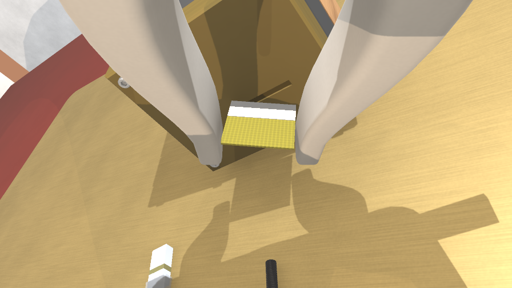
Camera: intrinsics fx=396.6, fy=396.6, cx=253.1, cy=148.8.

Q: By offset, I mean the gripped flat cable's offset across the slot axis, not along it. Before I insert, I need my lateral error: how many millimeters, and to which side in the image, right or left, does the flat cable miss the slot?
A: 1.1 mm, right
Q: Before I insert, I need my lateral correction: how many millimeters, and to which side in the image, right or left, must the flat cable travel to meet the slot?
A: 1.1 mm, left
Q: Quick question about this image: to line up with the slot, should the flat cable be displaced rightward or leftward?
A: It should be displaced leftward.
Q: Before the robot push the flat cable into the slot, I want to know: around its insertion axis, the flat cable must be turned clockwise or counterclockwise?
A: Counterclockwise
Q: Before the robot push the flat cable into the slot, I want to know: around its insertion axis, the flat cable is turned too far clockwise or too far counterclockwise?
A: Too far clockwise
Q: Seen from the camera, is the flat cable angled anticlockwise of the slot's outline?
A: No
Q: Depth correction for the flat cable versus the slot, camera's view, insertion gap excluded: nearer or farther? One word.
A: nearer
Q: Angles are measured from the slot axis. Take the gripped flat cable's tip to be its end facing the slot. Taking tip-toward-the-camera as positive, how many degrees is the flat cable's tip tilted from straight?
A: -7 degrees
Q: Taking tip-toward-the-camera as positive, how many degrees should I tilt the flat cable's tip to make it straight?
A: 7 degrees
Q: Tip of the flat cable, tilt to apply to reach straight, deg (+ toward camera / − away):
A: 7°
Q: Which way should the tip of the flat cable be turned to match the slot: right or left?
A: Left
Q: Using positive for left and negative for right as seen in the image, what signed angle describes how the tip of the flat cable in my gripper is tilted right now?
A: -4°
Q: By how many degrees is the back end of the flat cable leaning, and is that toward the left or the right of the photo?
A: 4°, toward the left.
